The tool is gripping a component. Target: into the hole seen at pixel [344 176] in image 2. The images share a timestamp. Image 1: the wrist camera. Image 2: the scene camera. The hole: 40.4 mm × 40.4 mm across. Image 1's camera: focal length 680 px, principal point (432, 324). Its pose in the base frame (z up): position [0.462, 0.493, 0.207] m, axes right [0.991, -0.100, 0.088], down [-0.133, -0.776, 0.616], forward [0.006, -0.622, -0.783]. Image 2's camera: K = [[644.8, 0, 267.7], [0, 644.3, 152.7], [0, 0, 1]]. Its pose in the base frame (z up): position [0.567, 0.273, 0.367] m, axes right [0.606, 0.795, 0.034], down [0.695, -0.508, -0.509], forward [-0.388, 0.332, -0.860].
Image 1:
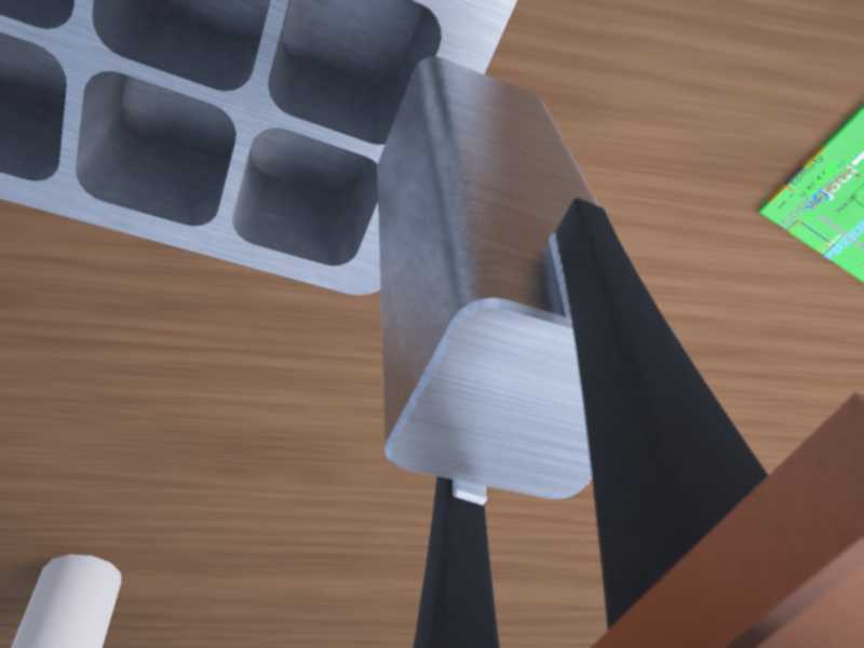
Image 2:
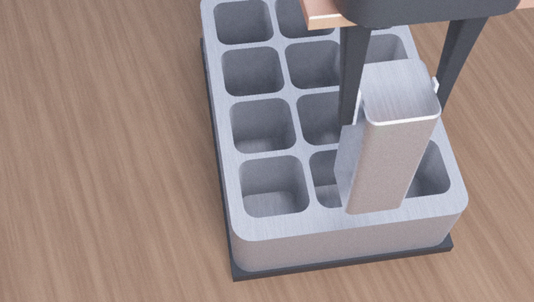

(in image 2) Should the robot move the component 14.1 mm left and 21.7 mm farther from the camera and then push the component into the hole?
Yes. It's already straight, so go ahead.
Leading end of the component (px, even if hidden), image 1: (459, 140)
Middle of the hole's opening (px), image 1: (353, 62)
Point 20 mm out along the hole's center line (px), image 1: (353, 87)
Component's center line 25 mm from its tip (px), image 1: (472, 190)
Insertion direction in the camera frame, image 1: [-0.09, -0.62, 0.78]
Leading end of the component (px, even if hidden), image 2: (367, 185)
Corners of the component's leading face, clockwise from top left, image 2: (333, 165), (387, 158), (402, 207), (345, 215)
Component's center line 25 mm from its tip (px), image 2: (374, 163)
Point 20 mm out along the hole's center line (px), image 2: (349, 160)
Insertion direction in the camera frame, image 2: [-0.03, 0.51, 0.86]
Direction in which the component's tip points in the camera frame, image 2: [-0.01, 0.51, 0.86]
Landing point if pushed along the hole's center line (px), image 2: (357, 213)
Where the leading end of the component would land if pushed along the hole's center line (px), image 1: (444, 88)
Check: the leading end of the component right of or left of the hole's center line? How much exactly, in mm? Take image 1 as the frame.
23.5 mm right
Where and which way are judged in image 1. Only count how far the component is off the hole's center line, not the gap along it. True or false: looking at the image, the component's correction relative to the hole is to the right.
False
